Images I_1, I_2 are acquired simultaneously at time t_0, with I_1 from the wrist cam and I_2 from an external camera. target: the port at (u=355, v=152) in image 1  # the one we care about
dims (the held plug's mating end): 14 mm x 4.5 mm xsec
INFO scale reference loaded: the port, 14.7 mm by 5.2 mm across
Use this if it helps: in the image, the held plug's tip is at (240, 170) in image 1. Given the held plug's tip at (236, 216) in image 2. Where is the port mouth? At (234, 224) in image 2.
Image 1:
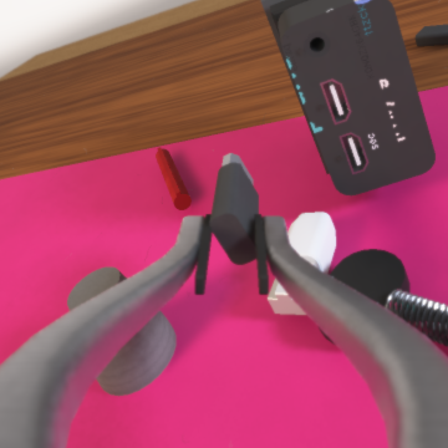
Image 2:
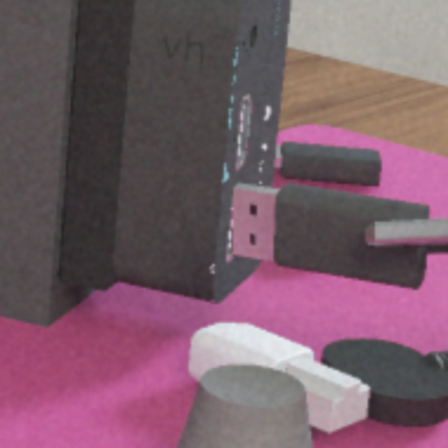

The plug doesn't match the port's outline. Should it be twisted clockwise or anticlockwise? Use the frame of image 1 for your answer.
clockwise
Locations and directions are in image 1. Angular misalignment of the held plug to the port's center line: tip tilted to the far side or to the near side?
far side
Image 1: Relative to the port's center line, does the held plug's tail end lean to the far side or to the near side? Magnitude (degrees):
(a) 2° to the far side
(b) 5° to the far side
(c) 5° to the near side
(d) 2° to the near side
d
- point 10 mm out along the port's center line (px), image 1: (360, 167)
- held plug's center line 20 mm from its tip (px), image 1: (237, 203)
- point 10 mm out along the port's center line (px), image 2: (278, 233)
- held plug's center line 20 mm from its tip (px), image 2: (335, 233)
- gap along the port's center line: 11.7 mm
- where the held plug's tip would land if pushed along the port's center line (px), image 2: (179, 205)
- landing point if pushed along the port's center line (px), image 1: (240, 152)
